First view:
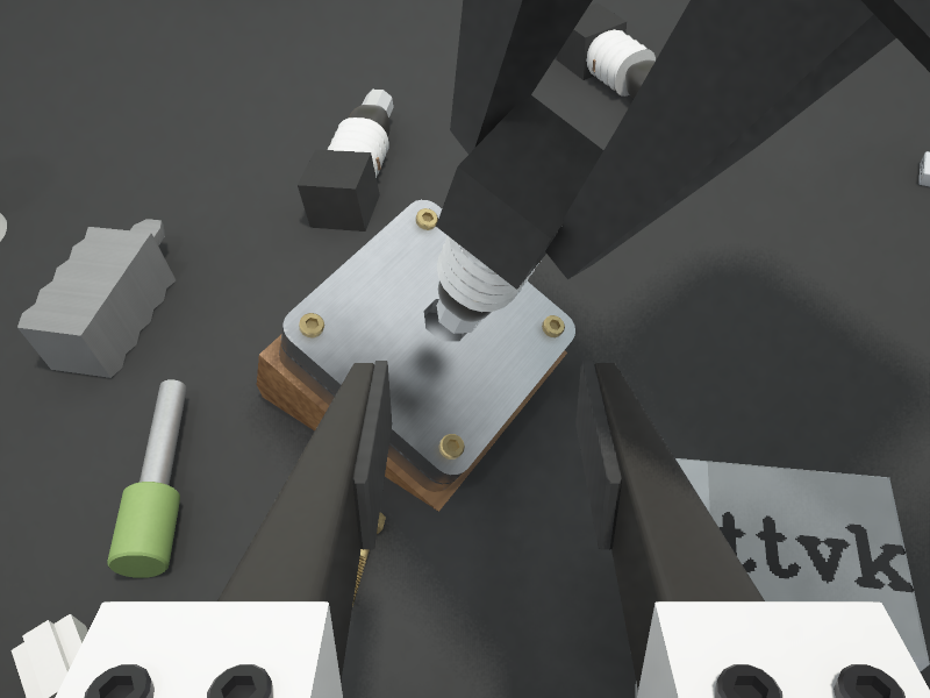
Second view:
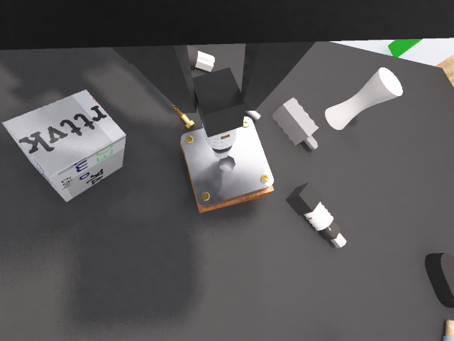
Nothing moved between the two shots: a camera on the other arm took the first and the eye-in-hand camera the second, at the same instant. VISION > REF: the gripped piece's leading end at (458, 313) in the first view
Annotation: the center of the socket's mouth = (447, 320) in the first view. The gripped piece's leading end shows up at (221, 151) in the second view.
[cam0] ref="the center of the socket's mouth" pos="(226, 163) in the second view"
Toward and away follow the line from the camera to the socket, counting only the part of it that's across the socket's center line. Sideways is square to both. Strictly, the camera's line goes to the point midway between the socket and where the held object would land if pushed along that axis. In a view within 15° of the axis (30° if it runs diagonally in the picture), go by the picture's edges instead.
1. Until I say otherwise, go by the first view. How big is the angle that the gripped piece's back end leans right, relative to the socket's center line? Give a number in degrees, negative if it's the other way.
-1.3
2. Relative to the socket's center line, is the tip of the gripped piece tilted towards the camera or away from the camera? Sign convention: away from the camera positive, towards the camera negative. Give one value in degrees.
5.0
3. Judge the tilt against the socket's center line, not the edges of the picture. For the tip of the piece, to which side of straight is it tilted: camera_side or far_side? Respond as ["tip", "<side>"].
["tip", "far_side"]
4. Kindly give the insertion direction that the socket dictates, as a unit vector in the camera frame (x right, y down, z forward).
[-0.28, 0.40, 0.87]
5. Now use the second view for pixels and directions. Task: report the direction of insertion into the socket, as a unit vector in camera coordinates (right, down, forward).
[-0.01, 0.25, 0.97]
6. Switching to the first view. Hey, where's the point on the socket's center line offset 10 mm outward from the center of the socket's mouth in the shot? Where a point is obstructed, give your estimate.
(459, 300)
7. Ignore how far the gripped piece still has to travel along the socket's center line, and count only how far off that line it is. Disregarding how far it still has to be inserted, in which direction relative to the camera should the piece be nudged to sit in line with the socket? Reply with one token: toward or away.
away
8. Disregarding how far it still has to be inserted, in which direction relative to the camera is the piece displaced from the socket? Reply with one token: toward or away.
toward
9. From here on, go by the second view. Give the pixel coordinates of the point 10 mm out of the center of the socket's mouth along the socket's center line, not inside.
(227, 158)
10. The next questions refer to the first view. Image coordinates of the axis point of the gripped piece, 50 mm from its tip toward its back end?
(527, 185)
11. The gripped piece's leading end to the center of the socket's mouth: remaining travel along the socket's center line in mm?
13.0 mm
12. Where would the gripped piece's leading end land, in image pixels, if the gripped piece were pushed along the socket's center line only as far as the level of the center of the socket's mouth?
(443, 338)
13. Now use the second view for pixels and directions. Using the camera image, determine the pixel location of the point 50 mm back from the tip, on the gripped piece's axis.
(217, 100)
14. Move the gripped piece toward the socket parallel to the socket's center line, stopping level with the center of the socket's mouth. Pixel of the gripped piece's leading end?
(221, 158)
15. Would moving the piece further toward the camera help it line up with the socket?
Yes
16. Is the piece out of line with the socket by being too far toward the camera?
No
